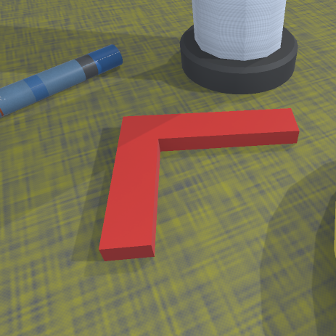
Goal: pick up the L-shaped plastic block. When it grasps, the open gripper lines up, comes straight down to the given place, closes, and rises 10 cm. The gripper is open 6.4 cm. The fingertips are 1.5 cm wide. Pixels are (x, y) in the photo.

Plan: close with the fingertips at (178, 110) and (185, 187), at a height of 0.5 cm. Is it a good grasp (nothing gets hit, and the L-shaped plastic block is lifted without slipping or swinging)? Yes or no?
Yes
